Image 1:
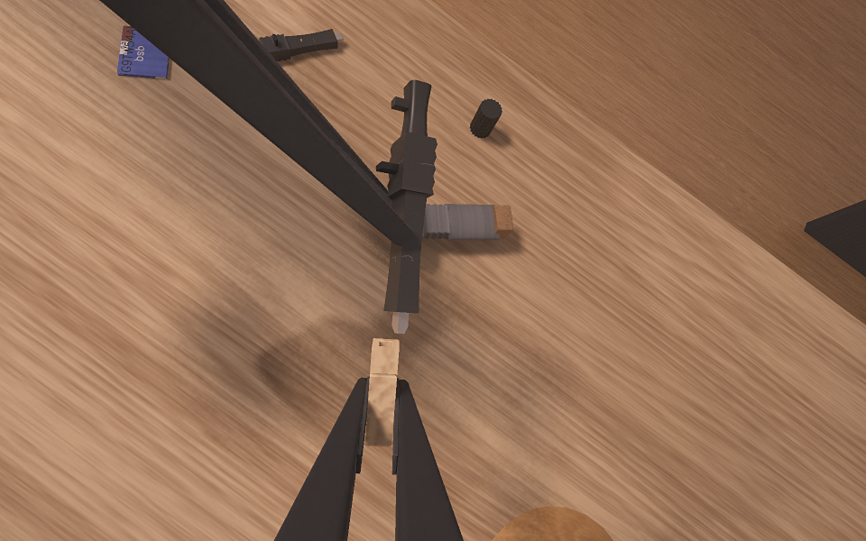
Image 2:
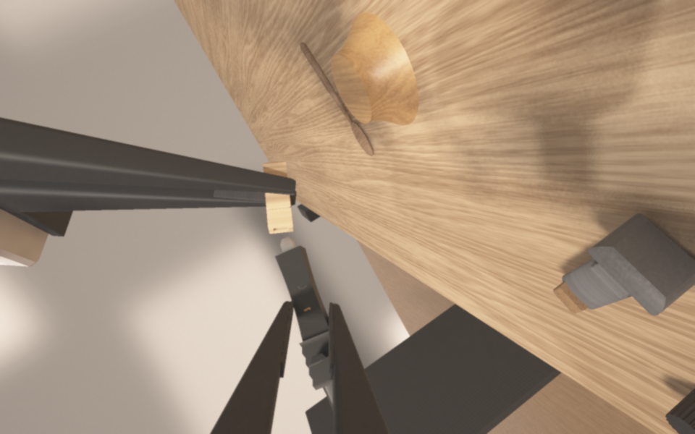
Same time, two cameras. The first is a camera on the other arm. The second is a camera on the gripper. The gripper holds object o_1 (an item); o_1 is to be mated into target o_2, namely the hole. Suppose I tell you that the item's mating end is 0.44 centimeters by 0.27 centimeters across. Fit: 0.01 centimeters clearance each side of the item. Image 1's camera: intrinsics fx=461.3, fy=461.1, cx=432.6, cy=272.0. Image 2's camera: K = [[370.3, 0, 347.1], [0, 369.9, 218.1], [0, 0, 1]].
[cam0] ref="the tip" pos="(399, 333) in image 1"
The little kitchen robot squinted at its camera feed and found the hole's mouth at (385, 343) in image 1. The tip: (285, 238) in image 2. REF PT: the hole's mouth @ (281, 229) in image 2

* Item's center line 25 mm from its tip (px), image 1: (406, 235)
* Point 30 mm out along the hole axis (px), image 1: (394, 222)
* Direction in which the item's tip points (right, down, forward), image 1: [-0.07, 0.99, -0.09]
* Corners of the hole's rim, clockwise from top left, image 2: (273, 228), (287, 227), (287, 230), (274, 231)
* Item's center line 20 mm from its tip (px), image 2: (303, 291)
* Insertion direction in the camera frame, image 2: [-0.15, -0.92, 0.35]
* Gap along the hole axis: 2.5 mm
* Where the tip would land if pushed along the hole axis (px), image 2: (285, 232)
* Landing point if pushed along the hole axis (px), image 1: (398, 342)
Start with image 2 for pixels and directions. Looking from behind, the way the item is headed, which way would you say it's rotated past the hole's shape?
Counterclockwise.
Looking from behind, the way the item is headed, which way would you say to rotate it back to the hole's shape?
Clockwise.
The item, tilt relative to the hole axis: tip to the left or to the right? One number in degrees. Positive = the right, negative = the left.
-12
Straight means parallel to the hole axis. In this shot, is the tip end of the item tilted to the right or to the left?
It's tilted to the left.
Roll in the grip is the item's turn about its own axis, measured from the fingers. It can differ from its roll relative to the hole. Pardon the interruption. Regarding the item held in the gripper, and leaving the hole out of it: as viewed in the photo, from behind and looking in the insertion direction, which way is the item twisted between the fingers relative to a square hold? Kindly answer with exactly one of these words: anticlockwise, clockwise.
anticlockwise
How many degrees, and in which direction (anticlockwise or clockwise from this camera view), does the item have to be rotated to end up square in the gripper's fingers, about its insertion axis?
18°, clockwise
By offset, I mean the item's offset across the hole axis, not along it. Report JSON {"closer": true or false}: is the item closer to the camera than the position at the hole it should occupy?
{"closer": false}
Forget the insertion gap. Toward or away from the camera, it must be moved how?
Toward the camera
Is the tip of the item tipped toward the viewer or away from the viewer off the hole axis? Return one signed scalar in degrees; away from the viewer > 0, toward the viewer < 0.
0
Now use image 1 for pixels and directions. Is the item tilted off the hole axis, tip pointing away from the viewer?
No
